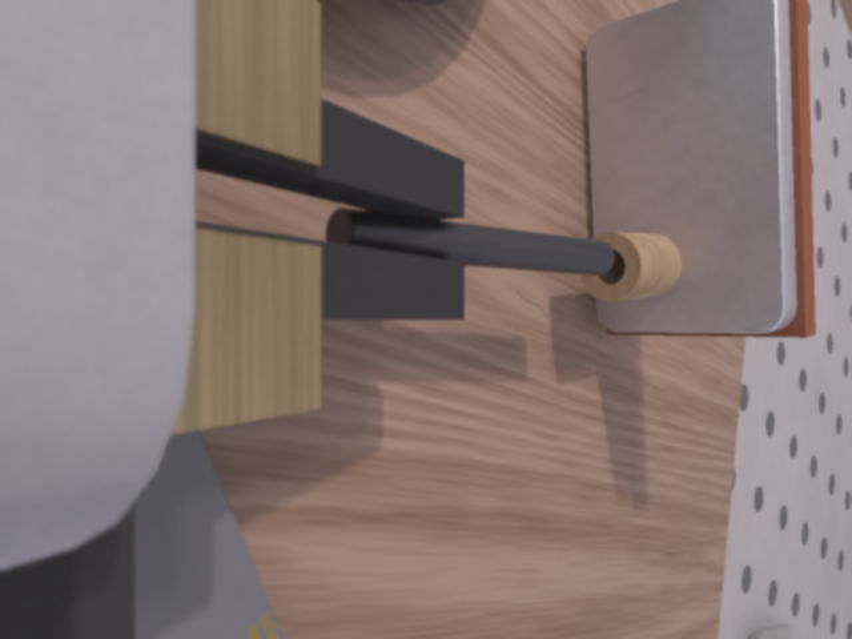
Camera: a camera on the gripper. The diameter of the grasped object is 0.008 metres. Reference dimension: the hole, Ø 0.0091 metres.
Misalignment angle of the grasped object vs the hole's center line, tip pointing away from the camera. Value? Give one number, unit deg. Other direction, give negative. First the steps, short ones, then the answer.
If it were straight, the grasped object would be seen about 31° from end-on
It's seen about 35° from end-on
Its rear end leans 35 - 31 = 4° farther from the camera, so its tip points closer to the camera
So: -4
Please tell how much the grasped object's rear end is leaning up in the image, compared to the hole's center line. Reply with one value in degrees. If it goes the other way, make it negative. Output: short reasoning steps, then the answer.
Tip at (600, 258)
50 mm back along its center line: (441, 242)
If it were straight, that would be at (454, 261)
The difference has a component of 19.6 px up in the image
At about 5.53 px/mm, that's 19.6 / 5.53 = 3.5 mm
Its rear end leans asin(3.5 / 50) = 4° that way, so its tip points down in the image
So: 4
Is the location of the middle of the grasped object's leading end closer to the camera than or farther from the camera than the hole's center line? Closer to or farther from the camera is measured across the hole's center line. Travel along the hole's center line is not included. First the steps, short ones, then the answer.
Tip at (600, 258), hole at (608, 266)
Gap along the axis ≈ 13.5 mm
Pushed straight in, it lands at (629, 257)
Its miss has a component of 20.3 px closer to the camera
Scale that way ≈ 3.67 px/mm
Offset = 20.3 / 3.67 = 5.5 mm
So: closer
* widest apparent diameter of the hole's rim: 36 px
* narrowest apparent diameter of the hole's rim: 32 px
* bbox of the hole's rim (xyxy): [593, 248, 625, 284]
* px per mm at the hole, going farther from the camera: 3.6
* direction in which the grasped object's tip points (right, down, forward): [0.74, 0.00, 0.67]
